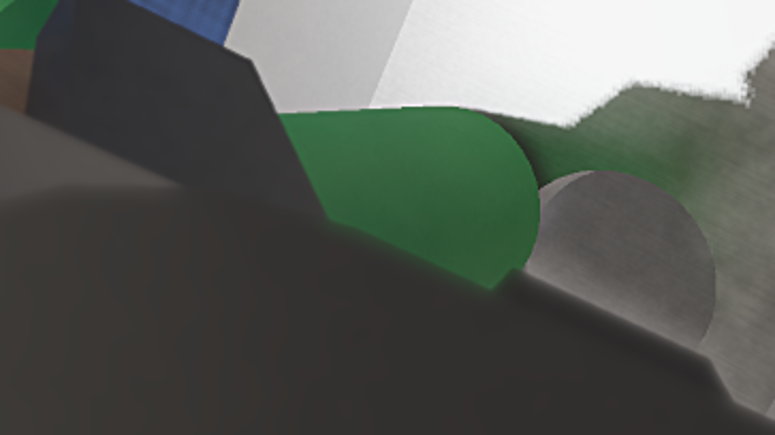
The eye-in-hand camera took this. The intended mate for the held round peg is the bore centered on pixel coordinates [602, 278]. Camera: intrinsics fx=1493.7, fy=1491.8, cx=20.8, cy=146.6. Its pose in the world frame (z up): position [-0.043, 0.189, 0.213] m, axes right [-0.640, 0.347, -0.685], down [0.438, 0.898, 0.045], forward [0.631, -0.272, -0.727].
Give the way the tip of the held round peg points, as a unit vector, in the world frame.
[0.00, 0.00, -1.00]
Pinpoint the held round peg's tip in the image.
(443, 205)
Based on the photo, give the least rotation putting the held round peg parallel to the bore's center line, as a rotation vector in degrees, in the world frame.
[0, 0, 0]
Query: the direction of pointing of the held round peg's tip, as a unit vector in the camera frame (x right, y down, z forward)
[0.69, -0.04, 0.73]
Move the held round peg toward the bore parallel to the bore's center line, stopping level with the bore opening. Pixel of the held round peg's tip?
(449, 204)
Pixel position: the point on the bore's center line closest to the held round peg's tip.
(596, 280)
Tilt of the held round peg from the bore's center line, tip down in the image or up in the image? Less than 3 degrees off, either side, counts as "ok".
ok
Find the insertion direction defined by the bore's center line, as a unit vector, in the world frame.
[0.00, 0.00, -1.00]
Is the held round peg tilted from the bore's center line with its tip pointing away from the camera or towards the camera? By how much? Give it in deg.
0 degrees
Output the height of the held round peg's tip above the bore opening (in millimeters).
1.7
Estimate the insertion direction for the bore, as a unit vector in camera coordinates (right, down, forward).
[0.69, -0.04, 0.73]
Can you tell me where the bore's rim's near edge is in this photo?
(712, 259)
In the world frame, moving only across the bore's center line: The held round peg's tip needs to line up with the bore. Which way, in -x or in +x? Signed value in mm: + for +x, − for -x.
-13.2
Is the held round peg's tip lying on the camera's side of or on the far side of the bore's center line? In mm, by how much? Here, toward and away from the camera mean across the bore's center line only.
16.2 mm to the far side
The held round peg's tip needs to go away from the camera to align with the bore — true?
No
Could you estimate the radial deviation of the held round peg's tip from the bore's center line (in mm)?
20.2
